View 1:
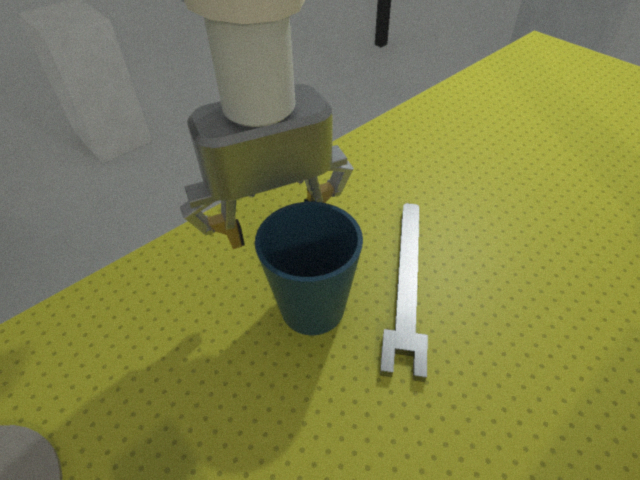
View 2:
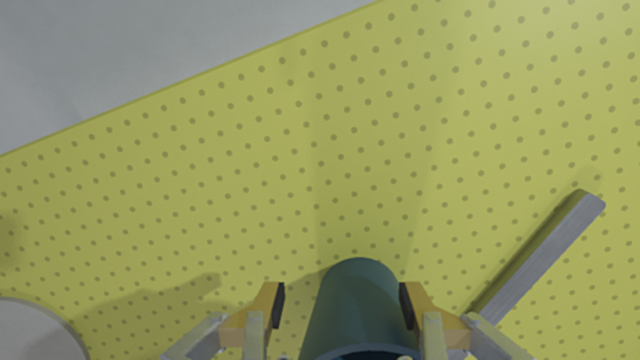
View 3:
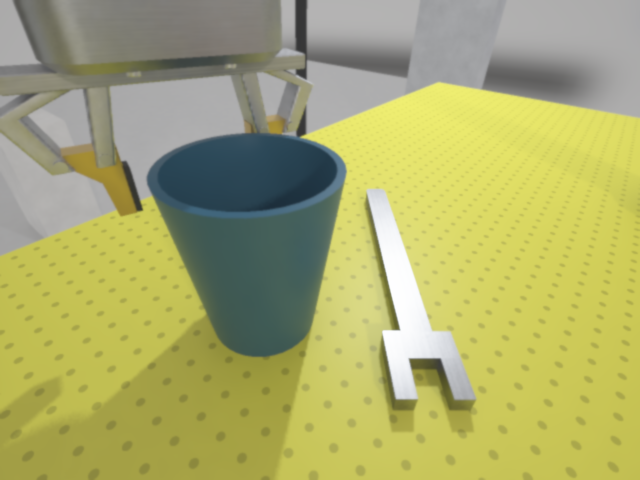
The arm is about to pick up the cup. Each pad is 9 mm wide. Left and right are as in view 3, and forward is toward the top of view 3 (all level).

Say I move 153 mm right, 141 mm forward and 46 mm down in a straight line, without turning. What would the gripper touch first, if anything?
Nothing
